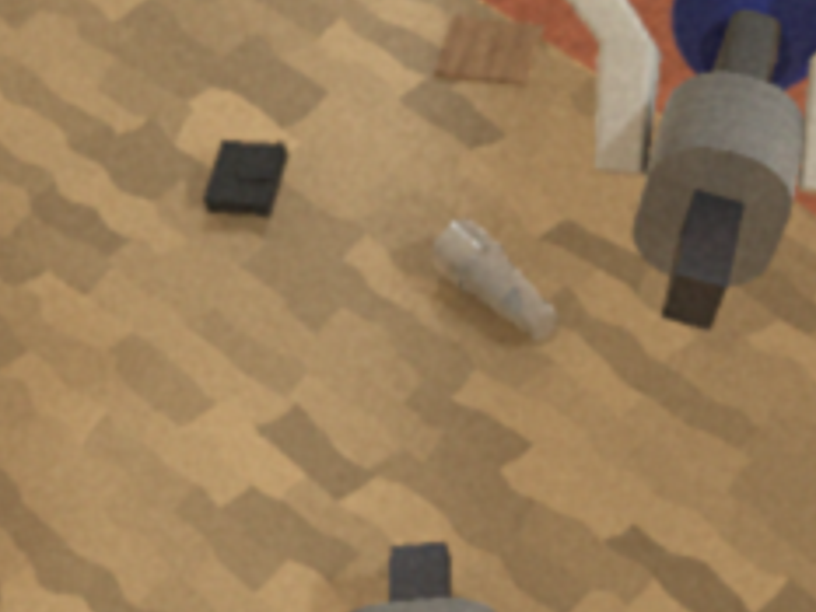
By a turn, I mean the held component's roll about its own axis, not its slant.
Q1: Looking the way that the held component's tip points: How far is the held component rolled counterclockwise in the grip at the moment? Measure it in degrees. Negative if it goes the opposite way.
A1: +15

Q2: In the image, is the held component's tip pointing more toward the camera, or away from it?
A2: toward
